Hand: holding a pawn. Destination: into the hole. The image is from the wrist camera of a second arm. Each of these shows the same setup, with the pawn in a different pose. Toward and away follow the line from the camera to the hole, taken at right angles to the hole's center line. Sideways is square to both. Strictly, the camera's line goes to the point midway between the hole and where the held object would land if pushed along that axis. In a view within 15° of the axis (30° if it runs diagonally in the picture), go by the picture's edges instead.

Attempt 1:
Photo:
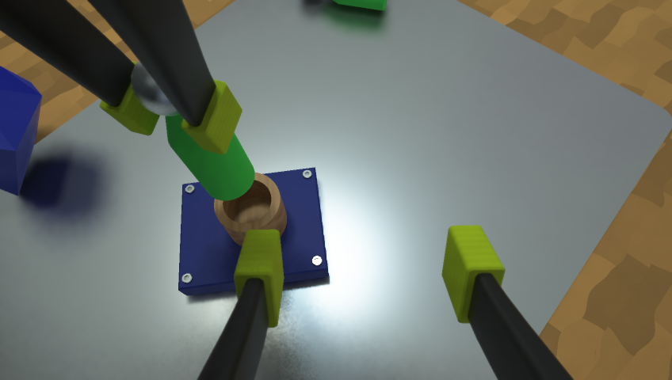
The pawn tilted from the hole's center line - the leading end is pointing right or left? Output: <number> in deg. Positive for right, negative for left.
+4

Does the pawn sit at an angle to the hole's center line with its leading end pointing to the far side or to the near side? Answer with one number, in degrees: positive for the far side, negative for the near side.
-5

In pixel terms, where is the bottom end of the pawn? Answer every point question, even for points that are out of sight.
x=230, y=178

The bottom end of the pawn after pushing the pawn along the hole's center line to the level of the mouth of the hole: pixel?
x=242, y=201

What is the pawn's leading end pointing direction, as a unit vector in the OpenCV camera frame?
[0.12, 0.49, 0.86]

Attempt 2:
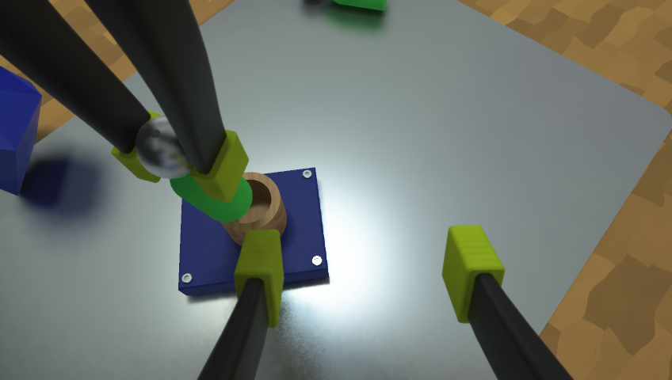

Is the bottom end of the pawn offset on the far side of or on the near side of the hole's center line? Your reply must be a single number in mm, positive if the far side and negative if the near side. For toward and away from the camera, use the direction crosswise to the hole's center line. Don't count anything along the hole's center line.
-3

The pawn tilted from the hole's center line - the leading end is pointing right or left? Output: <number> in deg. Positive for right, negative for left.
+7

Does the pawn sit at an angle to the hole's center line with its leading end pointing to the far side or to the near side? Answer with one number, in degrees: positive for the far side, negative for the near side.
+7

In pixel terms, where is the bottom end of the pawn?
x=228, y=198

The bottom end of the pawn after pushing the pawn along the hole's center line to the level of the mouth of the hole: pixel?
x=236, y=211

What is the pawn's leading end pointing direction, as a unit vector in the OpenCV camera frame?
[0.06, 0.29, 0.95]

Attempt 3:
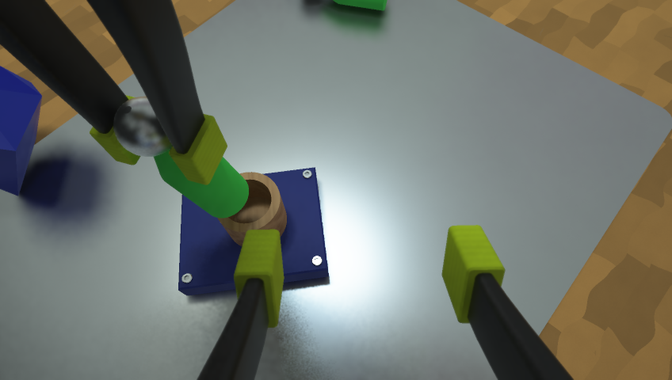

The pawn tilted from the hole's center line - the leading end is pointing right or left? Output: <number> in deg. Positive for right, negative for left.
+11

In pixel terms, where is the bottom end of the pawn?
x=226, y=195

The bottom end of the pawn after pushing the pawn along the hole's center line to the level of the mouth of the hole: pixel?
x=232, y=205

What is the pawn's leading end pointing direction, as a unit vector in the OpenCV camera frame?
[0.22, 0.41, 0.89]

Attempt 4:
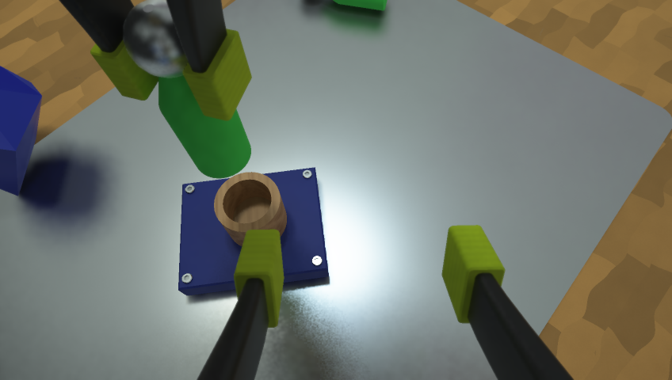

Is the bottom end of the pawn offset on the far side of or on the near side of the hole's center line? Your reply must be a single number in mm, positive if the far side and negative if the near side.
0

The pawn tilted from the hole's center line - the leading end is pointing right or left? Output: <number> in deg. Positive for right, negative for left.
0

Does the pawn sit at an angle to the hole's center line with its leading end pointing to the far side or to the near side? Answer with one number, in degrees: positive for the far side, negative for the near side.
0

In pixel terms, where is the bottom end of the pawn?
x=223, y=154

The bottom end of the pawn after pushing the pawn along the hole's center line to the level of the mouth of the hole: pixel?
x=247, y=200

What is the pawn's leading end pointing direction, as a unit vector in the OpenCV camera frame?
[0.03, 0.45, 0.89]

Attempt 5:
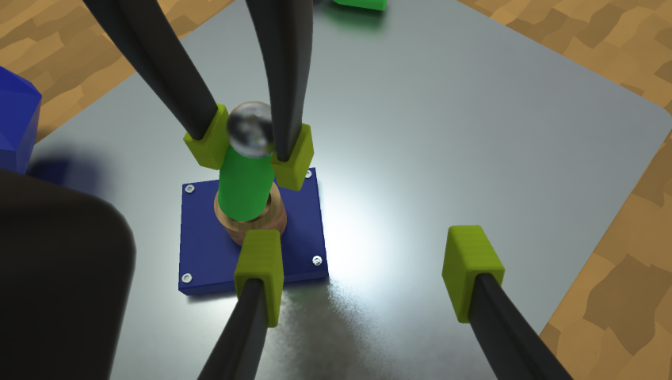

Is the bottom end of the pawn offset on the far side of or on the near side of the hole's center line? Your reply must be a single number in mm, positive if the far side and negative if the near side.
-2

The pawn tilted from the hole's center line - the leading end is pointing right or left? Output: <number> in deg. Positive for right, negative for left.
-15

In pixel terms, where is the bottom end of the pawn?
x=242, y=199

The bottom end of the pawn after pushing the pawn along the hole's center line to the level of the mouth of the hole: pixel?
x=245, y=205

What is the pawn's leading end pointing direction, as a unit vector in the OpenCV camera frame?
[-0.27, 0.43, 0.86]

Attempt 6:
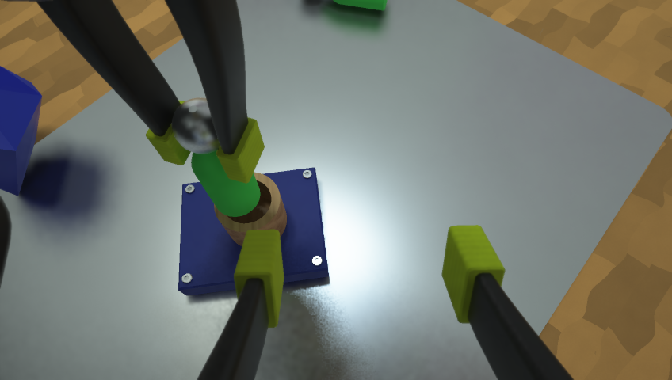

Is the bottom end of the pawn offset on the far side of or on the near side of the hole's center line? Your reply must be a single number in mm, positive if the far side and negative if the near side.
+4

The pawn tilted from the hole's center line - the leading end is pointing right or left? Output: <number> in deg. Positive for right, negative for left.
-1

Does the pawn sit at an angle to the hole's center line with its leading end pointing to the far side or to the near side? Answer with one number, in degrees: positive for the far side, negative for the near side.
+1

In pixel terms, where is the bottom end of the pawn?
x=237, y=195

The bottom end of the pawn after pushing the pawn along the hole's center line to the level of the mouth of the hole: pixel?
x=238, y=197

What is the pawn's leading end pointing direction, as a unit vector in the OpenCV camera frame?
[0.01, 0.44, 0.90]

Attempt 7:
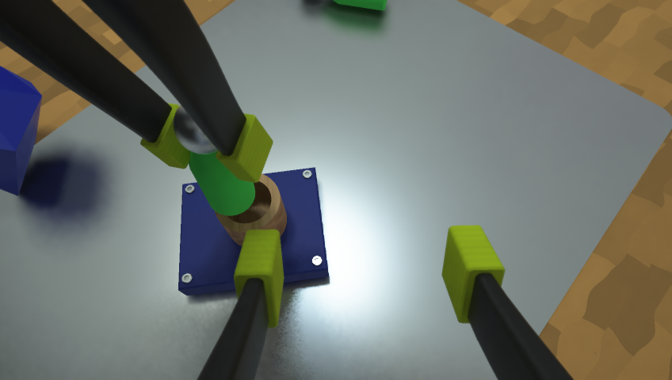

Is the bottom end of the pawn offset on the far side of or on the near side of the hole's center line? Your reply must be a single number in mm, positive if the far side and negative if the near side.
+5

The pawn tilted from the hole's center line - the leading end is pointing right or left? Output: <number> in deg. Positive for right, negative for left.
-3

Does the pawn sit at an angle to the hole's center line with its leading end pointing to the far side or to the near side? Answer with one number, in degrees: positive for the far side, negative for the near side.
+4

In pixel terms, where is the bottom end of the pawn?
x=231, y=194

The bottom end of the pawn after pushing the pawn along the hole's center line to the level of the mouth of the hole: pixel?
x=234, y=199

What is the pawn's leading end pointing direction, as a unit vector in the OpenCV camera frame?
[-0.06, 0.42, 0.91]

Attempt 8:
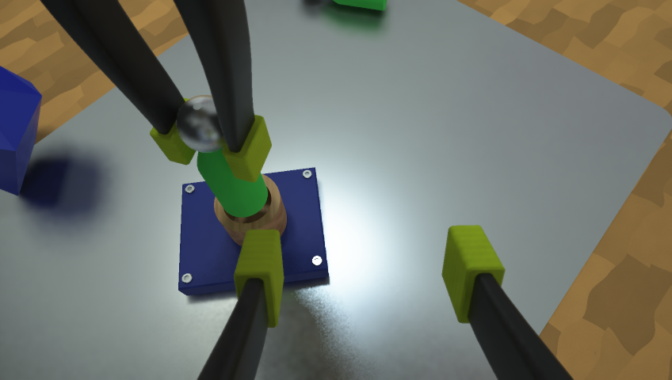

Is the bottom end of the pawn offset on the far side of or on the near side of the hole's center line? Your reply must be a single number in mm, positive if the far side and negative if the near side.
0

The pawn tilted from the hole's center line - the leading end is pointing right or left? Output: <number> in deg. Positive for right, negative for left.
0

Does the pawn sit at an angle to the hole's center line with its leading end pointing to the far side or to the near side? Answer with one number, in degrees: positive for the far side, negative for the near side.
0

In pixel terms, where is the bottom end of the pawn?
x=244, y=196

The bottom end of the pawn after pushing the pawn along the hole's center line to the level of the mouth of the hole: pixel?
x=246, y=200

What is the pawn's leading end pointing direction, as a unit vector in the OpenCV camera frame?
[0.03, 0.44, 0.90]
